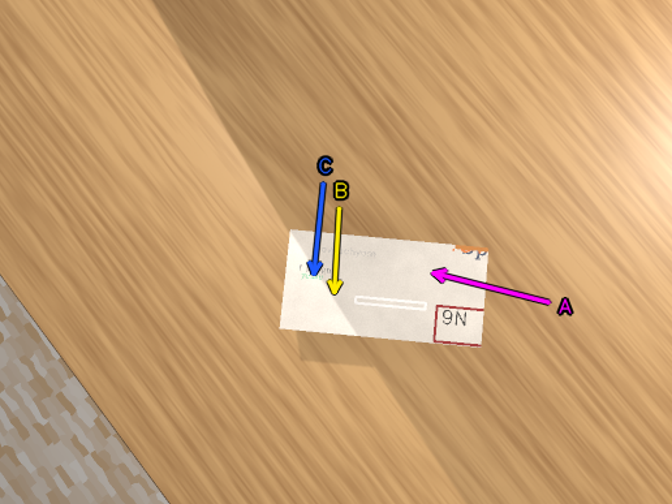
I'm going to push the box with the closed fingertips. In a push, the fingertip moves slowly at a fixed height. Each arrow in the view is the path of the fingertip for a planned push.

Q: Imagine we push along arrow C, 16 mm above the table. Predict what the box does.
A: It slides, and turns counterclockwise by about 25° (seen from above).
